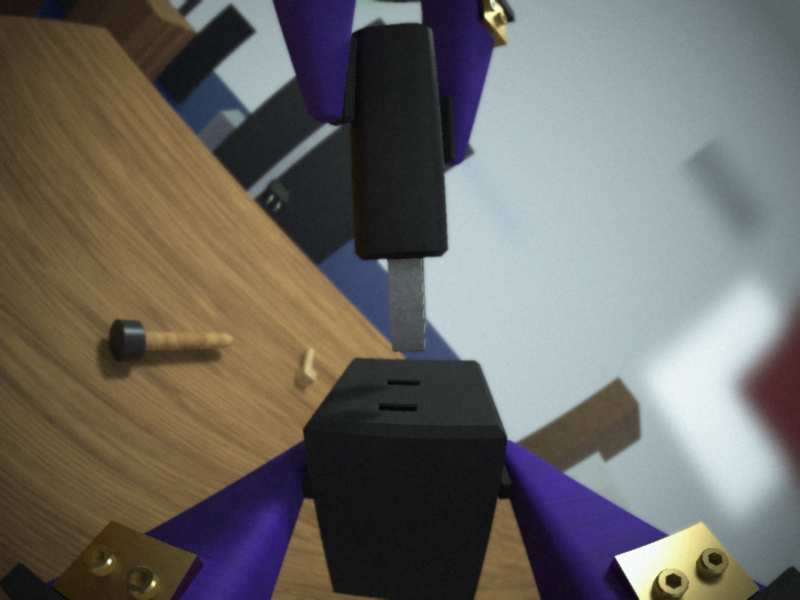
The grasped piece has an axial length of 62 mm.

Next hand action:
Swing the grasped piece's back end 2.5 degrees right, pivoting on its tip. Shift the grasped piece 2.3 mm left and 3.9 mm towards the camera. Then push it straight in.

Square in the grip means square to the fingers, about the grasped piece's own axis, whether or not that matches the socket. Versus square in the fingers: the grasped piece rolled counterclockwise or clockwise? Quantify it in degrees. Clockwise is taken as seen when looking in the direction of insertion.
32.0 degrees counterclockwise

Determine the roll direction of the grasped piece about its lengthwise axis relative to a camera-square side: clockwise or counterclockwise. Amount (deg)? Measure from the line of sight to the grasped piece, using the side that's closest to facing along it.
4.6 degrees clockwise

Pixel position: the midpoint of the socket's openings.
(399, 393)

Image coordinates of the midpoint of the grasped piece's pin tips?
(411, 341)

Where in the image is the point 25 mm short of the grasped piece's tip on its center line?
(405, 221)

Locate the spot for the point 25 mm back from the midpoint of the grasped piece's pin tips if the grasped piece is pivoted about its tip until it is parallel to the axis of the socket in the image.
(411, 221)

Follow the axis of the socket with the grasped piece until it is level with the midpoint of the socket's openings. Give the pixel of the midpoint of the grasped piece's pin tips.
(410, 386)

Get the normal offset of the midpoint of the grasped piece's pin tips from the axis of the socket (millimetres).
4.5
